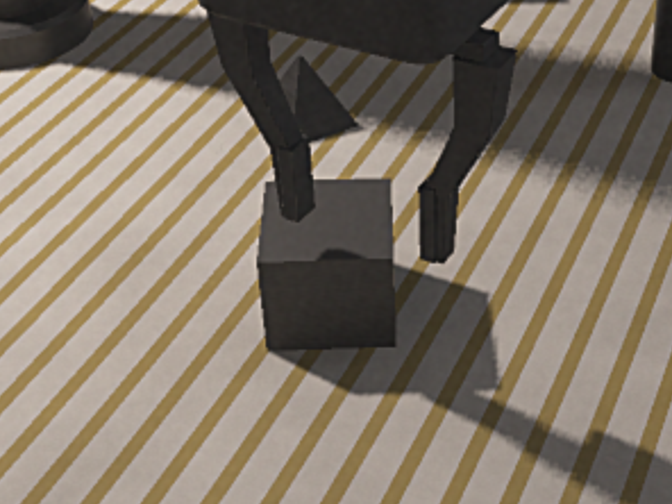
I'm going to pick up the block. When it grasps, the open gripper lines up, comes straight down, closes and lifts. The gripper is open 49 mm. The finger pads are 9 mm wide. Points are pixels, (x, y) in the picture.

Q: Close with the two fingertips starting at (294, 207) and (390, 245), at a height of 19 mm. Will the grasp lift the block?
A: No
